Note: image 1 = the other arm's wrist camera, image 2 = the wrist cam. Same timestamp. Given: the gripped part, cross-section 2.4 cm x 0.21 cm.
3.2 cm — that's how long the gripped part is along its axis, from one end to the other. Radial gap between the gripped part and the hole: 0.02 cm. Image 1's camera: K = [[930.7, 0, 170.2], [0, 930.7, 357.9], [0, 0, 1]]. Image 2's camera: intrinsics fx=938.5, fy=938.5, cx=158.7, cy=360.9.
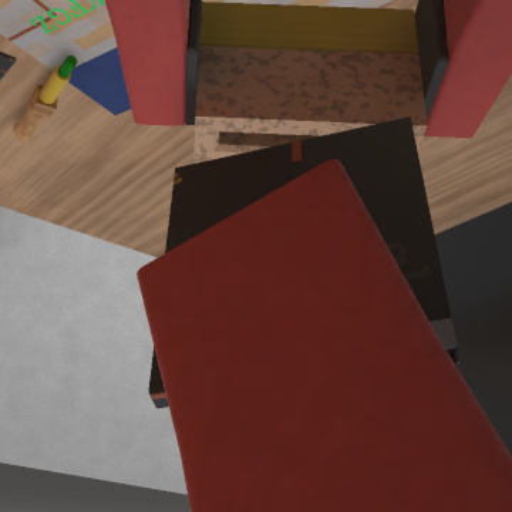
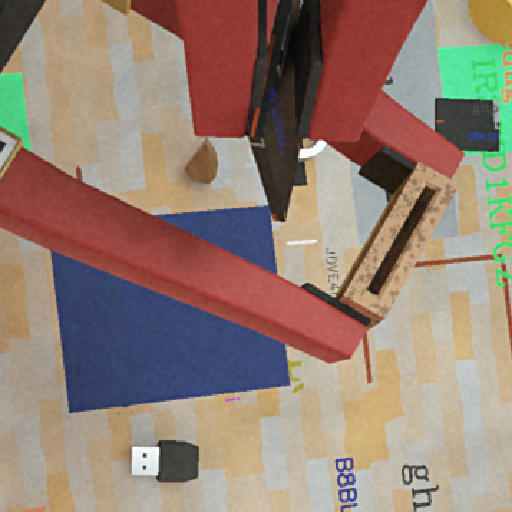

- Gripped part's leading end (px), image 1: (291, 150)
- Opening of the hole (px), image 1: (306, 145)
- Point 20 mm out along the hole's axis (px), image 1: (309, 261)
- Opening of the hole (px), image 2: (402, 239)
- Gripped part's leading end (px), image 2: (293, 156)
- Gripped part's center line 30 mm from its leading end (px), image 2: (274, 66)
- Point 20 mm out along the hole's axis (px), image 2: (430, 211)
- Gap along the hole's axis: 25.2 mm
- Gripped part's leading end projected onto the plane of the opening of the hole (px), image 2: (276, 199)
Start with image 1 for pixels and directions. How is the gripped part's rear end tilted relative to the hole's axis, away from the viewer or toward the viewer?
Toward
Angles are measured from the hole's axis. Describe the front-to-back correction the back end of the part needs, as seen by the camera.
Leaning away from the camera
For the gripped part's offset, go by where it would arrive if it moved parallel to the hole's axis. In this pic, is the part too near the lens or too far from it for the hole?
Too near
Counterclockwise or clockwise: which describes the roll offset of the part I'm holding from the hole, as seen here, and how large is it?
Counterclockwise, 18°.
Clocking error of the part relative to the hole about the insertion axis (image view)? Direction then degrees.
CCW 18 deg
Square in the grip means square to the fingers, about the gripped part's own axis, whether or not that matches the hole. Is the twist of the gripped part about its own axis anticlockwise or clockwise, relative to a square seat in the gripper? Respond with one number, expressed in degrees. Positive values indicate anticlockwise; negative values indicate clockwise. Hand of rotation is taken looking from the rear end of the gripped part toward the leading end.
-11
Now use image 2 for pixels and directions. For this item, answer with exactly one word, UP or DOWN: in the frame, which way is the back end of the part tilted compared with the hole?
UP
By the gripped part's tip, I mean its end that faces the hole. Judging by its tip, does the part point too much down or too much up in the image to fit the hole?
down
